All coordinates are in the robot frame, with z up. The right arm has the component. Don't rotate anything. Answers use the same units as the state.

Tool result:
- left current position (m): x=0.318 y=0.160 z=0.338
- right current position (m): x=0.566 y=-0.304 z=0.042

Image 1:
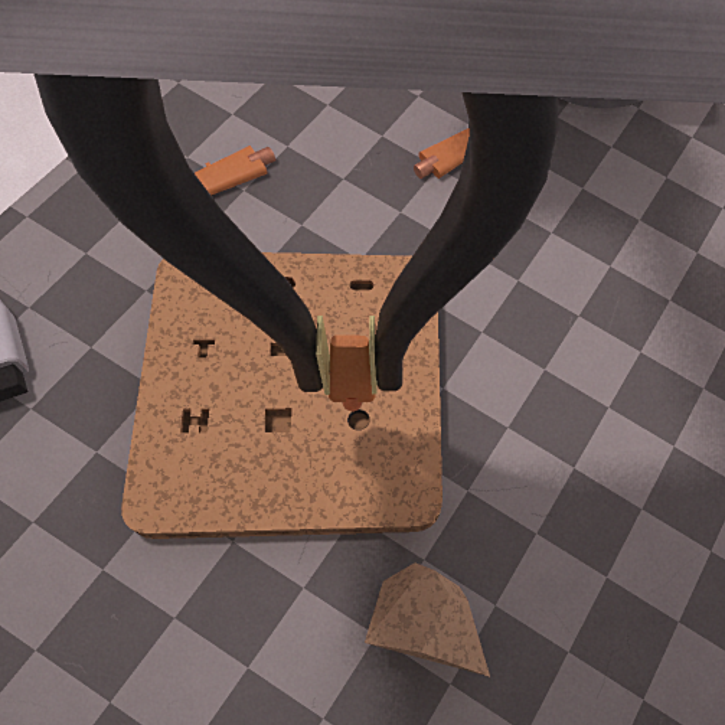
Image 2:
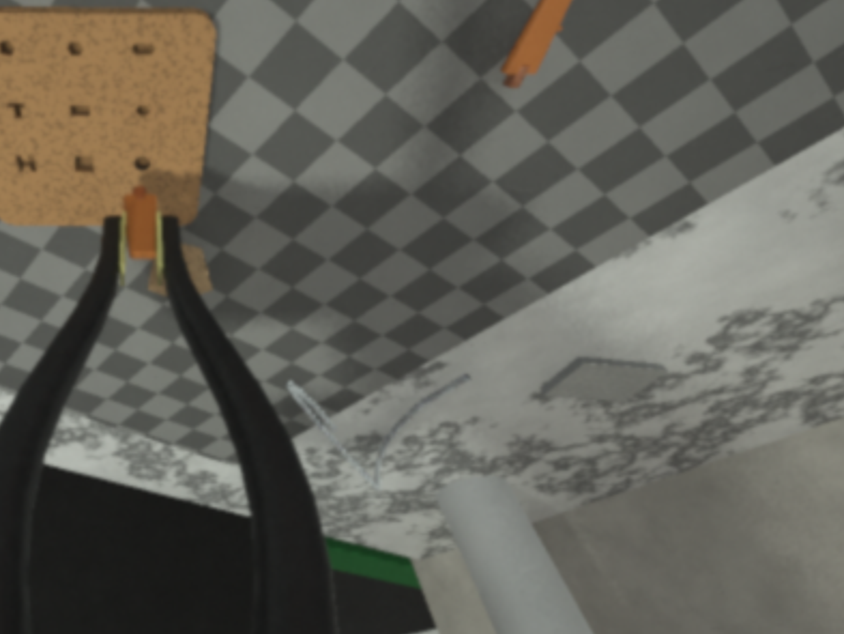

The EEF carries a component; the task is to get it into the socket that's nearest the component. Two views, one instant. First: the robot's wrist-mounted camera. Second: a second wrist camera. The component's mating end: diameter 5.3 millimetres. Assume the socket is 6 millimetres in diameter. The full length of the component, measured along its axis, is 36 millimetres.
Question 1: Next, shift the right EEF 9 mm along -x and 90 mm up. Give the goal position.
x=0.557 y=-0.304 z=0.132
